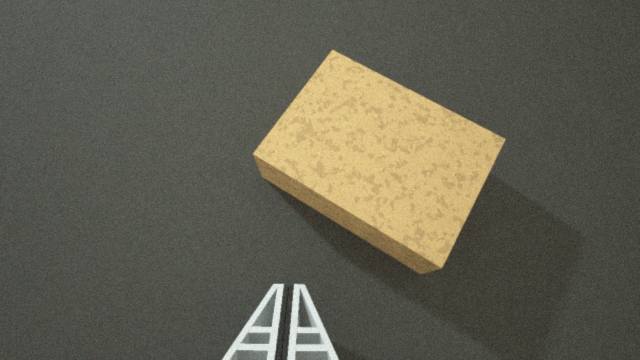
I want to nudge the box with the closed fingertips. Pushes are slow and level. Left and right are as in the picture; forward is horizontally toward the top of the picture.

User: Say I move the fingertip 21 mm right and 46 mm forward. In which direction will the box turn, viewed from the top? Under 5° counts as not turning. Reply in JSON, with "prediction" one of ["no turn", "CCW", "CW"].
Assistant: {"prediction": "CW"}

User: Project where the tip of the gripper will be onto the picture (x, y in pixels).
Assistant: (341, 184)

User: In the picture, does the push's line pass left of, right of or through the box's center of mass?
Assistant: Left of it

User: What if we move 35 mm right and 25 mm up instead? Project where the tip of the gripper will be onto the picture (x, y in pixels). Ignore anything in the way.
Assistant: (394, 294)
